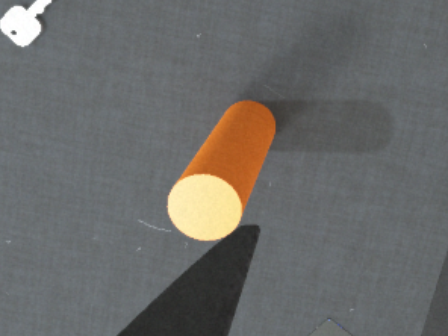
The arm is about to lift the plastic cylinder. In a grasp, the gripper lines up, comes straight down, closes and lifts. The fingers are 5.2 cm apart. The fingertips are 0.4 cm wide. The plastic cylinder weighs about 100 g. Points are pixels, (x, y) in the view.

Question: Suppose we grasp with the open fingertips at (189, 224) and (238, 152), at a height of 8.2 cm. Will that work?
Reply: Yes.
